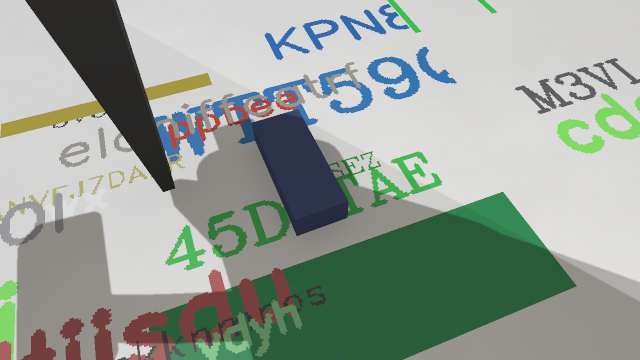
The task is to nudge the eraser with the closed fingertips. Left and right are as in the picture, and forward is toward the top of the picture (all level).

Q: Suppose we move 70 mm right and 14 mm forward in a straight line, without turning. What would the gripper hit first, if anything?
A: The eraser
